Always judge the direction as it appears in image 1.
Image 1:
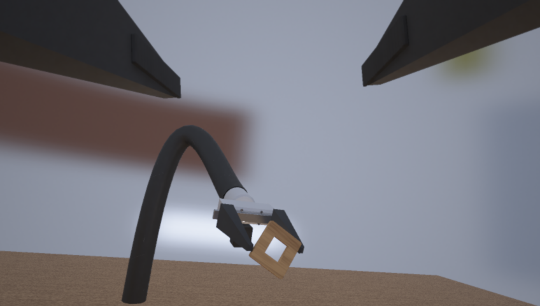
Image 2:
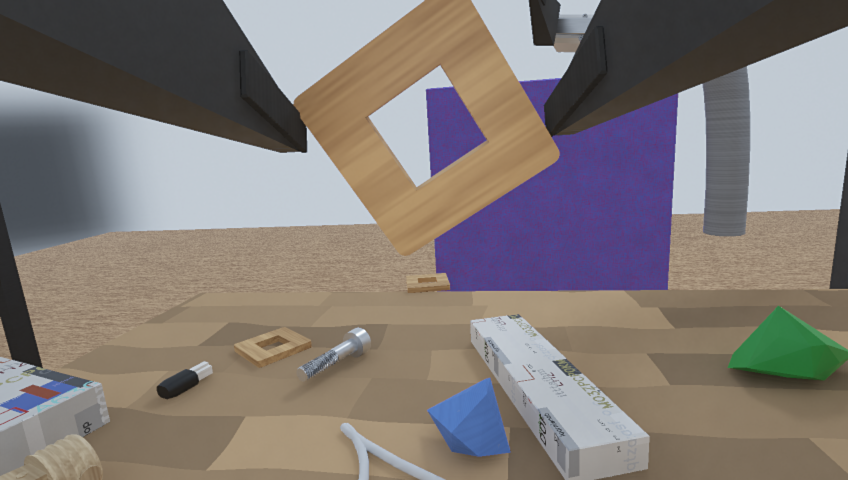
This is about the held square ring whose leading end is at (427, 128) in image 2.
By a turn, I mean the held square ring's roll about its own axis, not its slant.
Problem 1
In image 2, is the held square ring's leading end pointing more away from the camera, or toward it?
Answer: away
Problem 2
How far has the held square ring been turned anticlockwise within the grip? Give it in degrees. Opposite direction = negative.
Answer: -30
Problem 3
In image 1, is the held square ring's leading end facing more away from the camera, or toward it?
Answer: toward
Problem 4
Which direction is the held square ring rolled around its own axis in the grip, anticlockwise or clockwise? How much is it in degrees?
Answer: clockwise, 30°
